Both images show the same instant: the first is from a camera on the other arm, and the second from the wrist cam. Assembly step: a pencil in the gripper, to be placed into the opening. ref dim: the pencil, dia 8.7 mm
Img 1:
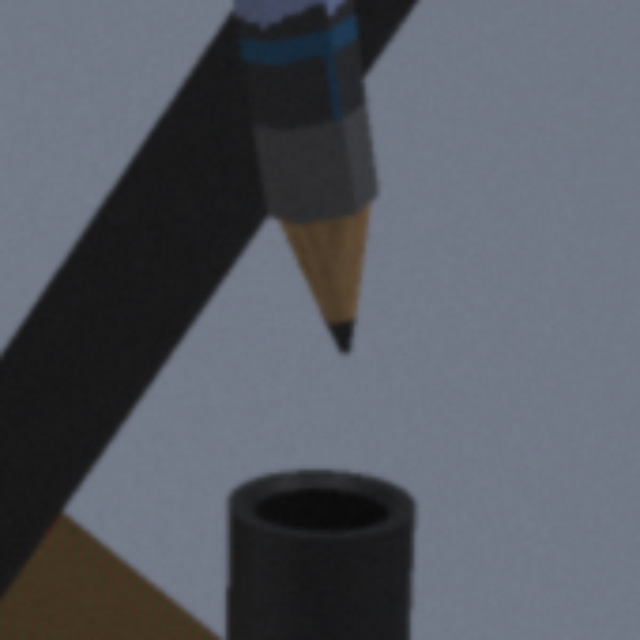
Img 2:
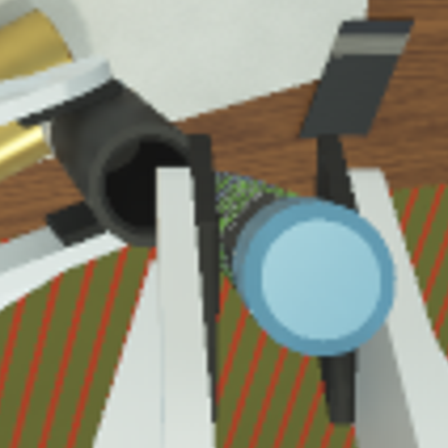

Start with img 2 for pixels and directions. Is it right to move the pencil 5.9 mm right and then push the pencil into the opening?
Not yet. That move goes the wrong way. Tilt the pencil's rear end 8° right and 8° down in the image, pivoting on its leading end. Move the pencil 5.9 mm left. Then slide it straight in.
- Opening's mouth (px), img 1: (320, 502)
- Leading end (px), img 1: (345, 352)
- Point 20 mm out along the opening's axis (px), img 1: (327, 257)
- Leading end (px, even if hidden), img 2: (216, 202)
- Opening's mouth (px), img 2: (150, 185)
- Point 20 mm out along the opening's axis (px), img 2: (178, 216)
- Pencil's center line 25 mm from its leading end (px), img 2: (229, 212)
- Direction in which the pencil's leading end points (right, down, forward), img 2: [0.06, 0.16, 0.98]
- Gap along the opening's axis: 10.8 mm
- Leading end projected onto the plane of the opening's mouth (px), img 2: (199, 186)
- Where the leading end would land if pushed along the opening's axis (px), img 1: (341, 478)
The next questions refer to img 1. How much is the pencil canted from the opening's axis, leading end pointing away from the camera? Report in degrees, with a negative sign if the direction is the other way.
5
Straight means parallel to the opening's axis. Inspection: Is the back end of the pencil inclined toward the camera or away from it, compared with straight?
The back end is inclined 5° toward the camera.
